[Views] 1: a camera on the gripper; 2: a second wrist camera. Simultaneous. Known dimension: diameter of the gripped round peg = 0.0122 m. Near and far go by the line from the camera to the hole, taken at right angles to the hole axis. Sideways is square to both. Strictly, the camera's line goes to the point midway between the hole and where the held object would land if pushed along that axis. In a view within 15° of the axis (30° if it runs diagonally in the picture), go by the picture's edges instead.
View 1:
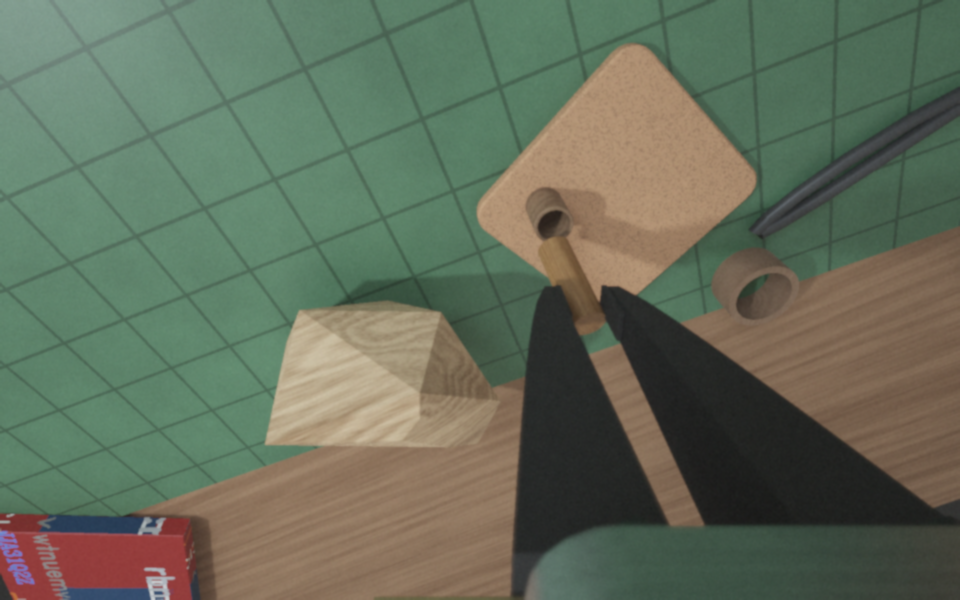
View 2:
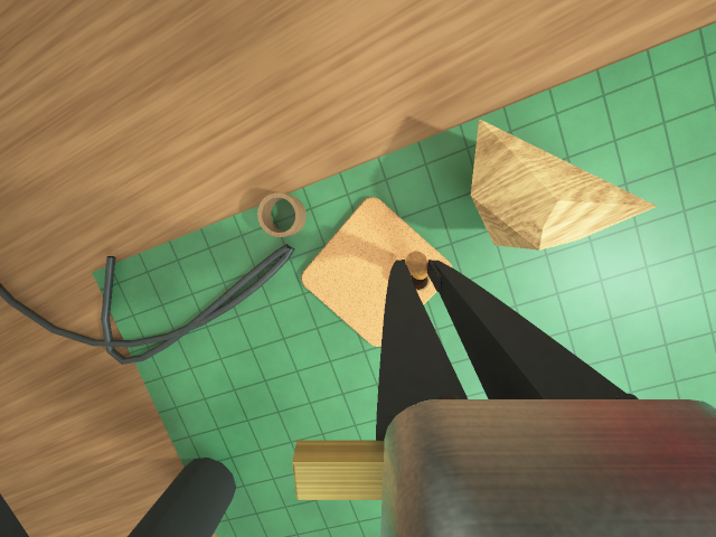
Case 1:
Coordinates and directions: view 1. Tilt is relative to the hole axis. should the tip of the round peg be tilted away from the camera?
yes
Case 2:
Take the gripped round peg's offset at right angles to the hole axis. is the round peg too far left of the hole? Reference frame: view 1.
yes
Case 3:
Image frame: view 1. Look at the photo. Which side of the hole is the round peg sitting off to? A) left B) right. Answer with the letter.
A
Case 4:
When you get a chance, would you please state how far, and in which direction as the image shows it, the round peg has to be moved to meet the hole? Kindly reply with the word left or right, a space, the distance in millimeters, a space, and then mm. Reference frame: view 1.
right 4 mm
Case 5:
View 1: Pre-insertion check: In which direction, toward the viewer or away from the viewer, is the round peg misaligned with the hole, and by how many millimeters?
Away from the viewer, 7 mm
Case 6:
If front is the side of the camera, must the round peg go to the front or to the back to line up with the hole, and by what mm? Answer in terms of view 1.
To the front, 7 mm.
